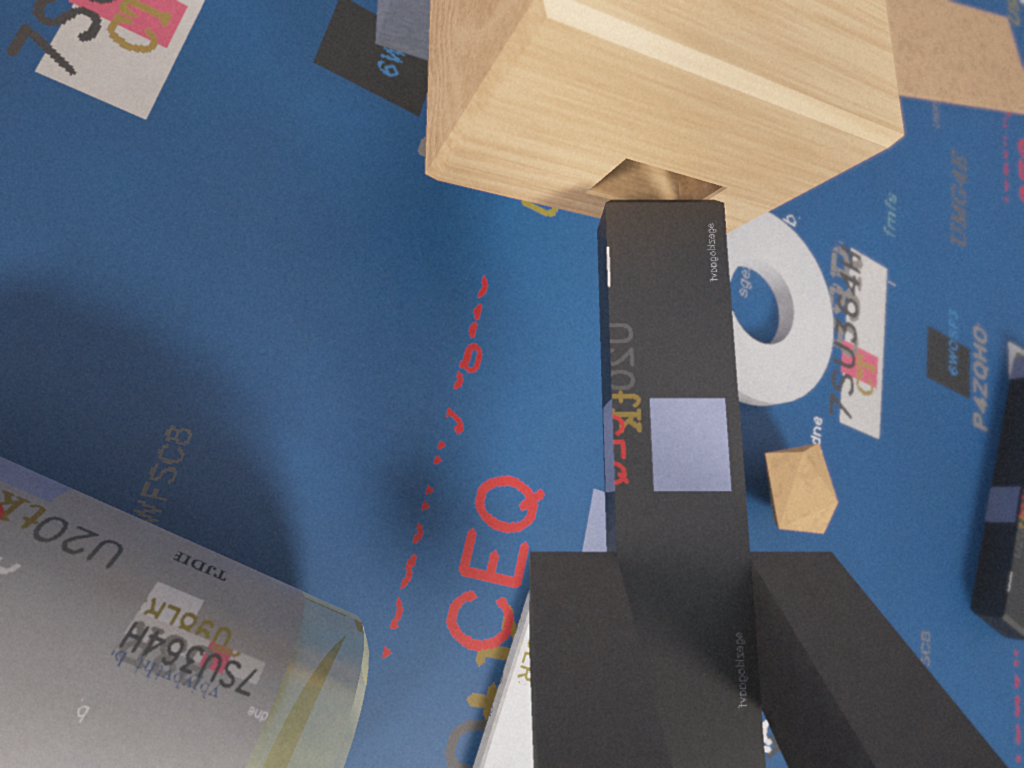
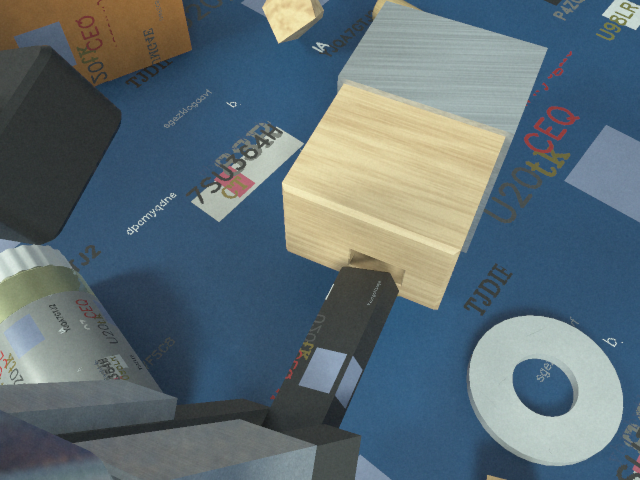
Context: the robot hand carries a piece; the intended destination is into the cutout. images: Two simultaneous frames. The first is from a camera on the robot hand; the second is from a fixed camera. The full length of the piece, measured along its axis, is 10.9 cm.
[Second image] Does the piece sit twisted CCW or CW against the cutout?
It sits twisted 25.3° CCW.
